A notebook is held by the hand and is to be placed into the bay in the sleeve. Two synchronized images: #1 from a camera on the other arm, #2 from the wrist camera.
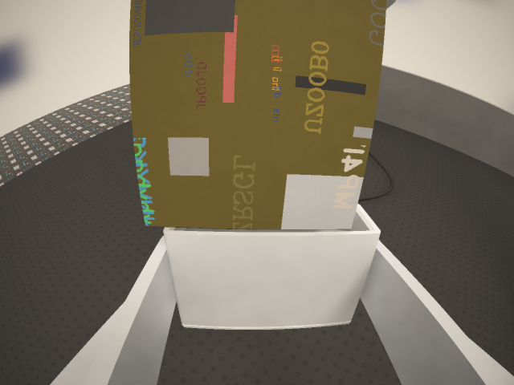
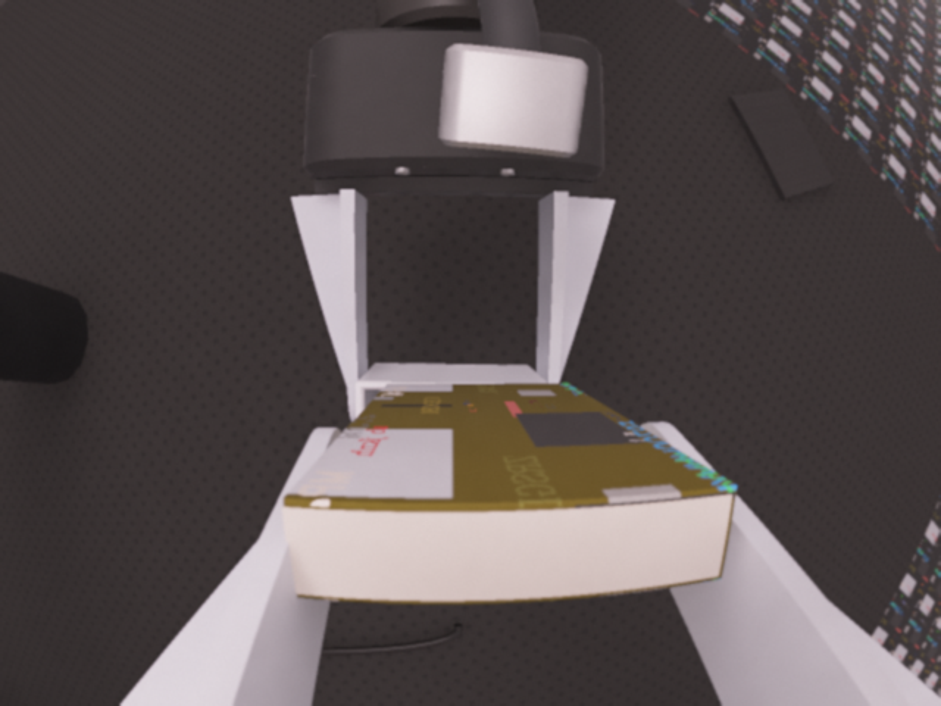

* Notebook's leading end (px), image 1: [249, 217]
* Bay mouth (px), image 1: [273, 217]
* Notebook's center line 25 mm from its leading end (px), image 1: [252, 135]
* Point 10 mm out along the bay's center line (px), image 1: [275, 188]
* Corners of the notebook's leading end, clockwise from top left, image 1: [158, 203], [336, 207], [349, 229], [147, 226]
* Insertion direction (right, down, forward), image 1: [-0.03, 0.92, 0.40]
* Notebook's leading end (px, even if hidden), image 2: [478, 405]
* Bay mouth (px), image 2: [453, 414]
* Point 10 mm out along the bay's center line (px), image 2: [454, 421]
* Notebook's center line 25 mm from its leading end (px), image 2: [482, 421]
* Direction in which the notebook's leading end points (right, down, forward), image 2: [-0.04, -0.08, 1.00]
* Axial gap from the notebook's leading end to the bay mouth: 2.1 mm
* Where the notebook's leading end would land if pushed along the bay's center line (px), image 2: [477, 403]
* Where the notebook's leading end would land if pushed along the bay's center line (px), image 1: [249, 222]
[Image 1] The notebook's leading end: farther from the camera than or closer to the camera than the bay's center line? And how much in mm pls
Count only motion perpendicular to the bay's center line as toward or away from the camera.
4.2 mm closer
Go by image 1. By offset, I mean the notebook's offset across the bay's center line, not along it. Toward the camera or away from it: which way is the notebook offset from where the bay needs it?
Toward
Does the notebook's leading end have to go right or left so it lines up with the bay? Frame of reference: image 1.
Right
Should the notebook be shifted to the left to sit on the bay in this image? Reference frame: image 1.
No
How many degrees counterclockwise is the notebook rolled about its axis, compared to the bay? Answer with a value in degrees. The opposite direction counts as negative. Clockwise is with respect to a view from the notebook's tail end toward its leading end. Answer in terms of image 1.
1.1
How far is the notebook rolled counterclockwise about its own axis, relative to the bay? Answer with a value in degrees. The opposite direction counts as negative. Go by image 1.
1.1
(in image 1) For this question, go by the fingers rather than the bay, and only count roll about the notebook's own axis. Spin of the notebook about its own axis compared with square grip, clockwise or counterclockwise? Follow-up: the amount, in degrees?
0.0 degrees
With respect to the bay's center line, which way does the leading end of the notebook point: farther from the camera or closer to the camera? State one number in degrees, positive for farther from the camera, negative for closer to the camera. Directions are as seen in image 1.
2.4
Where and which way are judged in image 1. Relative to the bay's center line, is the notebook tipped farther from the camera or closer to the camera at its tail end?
Closer
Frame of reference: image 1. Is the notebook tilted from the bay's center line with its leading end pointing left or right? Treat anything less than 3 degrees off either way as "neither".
neither
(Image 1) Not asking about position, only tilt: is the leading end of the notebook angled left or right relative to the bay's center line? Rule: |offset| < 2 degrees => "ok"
ok
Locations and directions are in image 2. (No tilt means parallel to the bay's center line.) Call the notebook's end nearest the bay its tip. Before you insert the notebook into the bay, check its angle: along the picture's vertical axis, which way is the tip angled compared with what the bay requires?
Down
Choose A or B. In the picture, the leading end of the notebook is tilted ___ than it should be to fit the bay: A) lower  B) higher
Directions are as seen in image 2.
A
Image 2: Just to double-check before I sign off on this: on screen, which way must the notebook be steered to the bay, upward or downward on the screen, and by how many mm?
Downward, 3.4 mm
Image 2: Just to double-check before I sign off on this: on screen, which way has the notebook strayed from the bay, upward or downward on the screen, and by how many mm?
Upward, 3.4 mm
